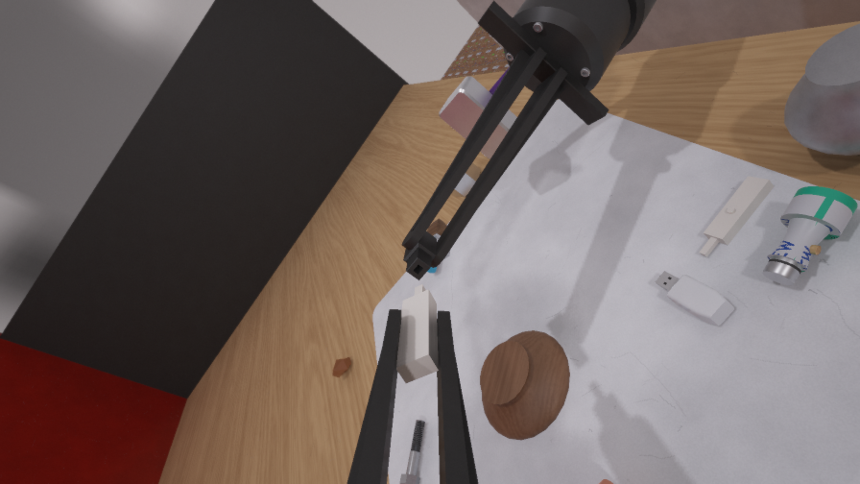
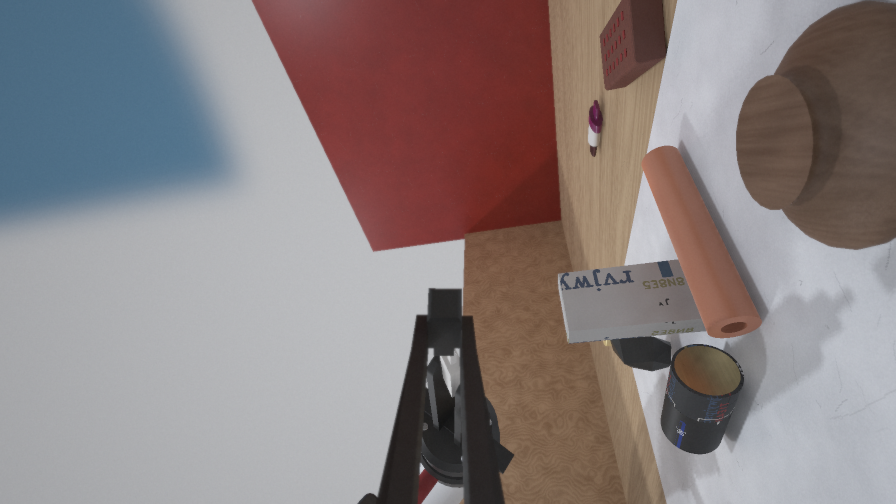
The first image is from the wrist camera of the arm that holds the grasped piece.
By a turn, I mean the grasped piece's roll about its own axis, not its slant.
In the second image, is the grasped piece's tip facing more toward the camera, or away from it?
Toward

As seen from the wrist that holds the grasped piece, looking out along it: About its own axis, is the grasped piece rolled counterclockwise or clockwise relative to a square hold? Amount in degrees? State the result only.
Counterclockwise, 29°

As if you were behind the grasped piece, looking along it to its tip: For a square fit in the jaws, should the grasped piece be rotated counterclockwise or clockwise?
Clockwise

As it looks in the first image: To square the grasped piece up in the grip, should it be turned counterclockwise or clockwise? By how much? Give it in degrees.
Clockwise, 29°

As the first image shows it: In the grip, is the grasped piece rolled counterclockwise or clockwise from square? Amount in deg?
Counterclockwise, 29°
